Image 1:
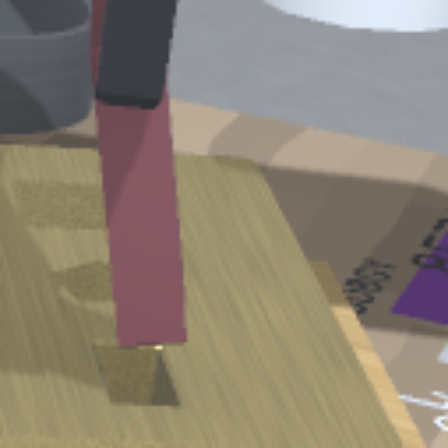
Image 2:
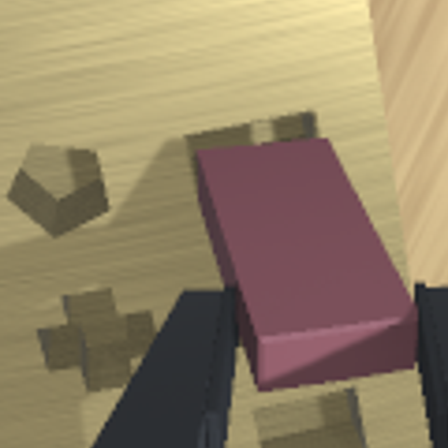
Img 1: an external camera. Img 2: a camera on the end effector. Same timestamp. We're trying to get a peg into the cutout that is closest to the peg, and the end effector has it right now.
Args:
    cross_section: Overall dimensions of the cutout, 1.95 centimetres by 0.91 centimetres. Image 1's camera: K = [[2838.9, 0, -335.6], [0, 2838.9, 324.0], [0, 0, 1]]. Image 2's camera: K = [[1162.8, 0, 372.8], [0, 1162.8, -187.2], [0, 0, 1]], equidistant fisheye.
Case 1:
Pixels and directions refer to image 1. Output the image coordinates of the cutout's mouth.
(137, 372)
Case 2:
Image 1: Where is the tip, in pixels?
(152, 313)
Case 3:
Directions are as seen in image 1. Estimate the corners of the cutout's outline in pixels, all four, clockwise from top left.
(93, 340), (159, 344), (182, 405), (113, 401)
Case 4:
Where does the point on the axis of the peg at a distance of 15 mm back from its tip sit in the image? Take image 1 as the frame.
(142, 213)
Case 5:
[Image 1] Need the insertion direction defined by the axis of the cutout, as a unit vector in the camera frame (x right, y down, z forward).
[-0.05, 0.91, 0.41]
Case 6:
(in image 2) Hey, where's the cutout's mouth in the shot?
(255, 152)
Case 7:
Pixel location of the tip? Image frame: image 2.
(261, 167)
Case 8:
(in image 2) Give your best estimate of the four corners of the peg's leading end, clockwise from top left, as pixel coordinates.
(199, 150), (323, 138), (321, 182), (200, 195)
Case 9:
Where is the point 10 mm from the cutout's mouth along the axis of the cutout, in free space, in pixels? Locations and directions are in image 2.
(264, 176)
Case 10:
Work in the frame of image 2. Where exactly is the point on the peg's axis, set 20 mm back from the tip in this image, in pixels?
(293, 246)
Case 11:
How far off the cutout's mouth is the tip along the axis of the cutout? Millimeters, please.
8.7 mm
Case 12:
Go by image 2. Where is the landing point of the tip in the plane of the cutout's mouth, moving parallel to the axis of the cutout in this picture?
(254, 147)
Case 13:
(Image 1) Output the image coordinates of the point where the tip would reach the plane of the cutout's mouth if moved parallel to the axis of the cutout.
(144, 372)
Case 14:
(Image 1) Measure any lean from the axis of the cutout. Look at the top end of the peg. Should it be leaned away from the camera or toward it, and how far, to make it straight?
Away from the camera, 5 degrees
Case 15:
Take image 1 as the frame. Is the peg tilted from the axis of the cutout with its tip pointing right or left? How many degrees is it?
11 degrees right
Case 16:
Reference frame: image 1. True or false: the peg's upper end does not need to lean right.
false
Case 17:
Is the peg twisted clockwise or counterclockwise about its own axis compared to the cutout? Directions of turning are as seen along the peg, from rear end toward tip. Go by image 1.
clockwise
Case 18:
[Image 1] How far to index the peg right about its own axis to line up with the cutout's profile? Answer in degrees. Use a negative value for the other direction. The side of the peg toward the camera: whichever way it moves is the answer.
8
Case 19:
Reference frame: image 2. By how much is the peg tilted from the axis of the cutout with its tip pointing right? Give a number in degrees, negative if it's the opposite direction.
0
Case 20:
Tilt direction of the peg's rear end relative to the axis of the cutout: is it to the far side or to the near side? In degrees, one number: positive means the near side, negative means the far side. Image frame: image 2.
-12
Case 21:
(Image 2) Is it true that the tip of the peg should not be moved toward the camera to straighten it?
Yes
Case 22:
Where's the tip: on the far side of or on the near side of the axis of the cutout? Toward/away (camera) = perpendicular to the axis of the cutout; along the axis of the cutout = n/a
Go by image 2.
near side
